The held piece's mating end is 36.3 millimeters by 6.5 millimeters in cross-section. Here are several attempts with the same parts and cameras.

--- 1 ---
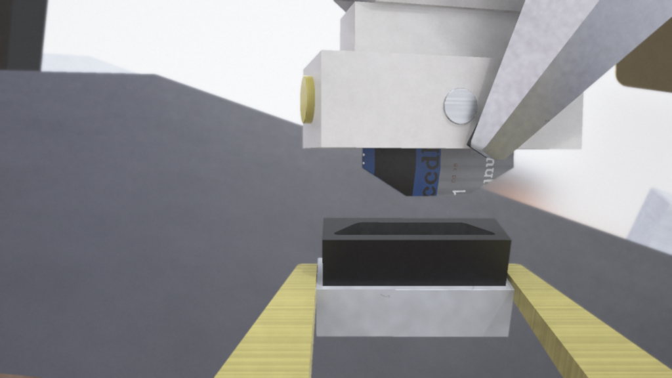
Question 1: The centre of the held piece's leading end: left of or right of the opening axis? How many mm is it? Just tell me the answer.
Right, 4.6 mm
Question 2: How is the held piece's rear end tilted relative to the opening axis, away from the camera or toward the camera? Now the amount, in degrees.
Away, 15°
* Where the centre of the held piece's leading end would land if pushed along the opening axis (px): [432, 228]

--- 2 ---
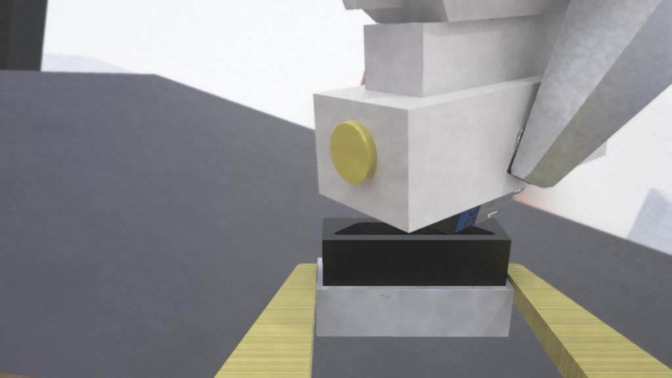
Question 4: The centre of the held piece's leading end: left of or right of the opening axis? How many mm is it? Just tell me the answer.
Right, 12.2 mm
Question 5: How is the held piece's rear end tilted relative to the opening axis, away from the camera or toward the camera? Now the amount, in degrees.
Toward, 1°
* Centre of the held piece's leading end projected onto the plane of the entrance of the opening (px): [466, 252]
